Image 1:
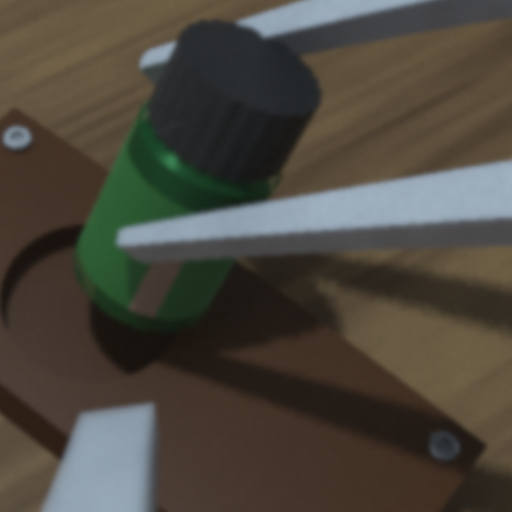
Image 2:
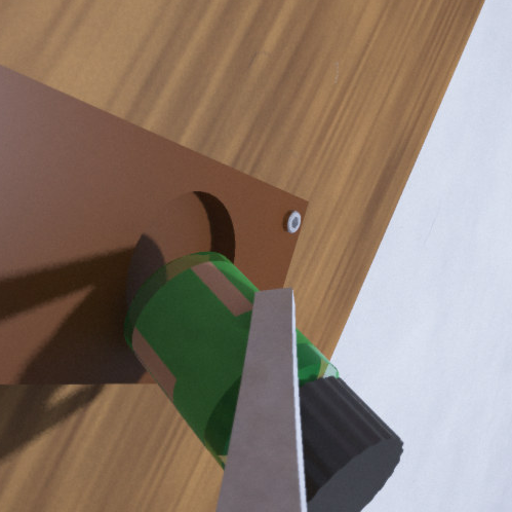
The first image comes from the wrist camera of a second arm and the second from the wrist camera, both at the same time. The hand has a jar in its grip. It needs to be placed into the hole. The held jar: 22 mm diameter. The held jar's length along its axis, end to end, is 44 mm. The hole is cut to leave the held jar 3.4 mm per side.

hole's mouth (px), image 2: (185, 269)
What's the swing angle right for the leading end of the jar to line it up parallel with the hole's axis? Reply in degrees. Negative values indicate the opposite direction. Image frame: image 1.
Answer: +15
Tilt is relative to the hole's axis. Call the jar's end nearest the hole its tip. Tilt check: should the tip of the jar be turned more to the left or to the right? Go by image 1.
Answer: right
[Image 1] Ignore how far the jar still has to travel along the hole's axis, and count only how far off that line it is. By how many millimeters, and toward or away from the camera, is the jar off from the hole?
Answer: 1.2 mm away from the camera.
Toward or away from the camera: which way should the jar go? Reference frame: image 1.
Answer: Toward the camera
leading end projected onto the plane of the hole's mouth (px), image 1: (134, 298)
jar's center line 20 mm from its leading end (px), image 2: (244, 376)
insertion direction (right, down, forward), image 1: [-0.06, 0.38, 0.92]
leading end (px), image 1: (136, 286)
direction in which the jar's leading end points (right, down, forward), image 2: [-0.59, -0.55, 0.59]
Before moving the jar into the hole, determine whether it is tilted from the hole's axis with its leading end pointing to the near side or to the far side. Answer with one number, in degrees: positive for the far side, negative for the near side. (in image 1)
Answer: -16
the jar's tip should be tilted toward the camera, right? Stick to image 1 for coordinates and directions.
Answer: no
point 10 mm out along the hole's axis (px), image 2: (228, 285)
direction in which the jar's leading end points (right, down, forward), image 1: [-0.33, 0.57, 0.75]
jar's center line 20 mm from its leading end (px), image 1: (185, 192)
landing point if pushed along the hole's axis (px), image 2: (160, 291)
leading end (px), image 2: (175, 297)
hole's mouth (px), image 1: (92, 299)
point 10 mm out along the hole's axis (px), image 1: (95, 265)
